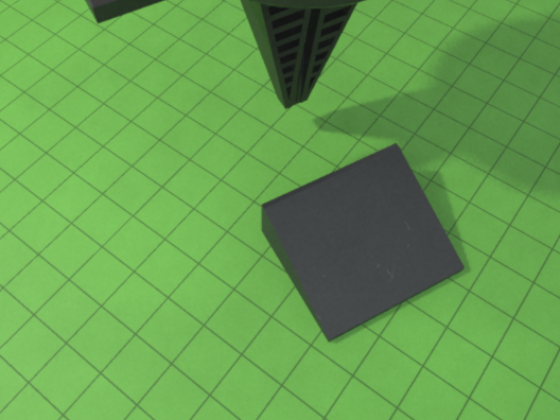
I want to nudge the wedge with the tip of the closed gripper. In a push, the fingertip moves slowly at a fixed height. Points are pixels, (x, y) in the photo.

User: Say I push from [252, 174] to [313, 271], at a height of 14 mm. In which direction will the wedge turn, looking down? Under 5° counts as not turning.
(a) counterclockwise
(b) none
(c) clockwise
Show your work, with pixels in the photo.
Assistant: In the photo, it goes mostly down.
The center of mass is at [353, 228]. Projected to the push's height, it's at [356, 219].
The push's line passes left of the center of mass.
Pushing down, left of the center of mass, turns it counterclockwise.
Answer: a
